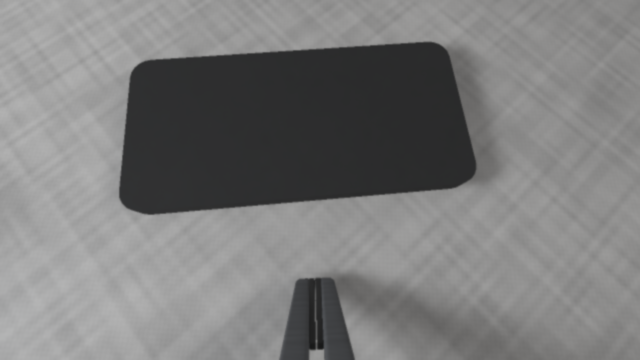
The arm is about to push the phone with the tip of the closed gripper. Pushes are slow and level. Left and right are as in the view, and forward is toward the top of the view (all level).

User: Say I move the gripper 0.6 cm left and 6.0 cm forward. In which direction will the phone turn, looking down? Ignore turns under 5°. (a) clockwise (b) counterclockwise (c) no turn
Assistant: c
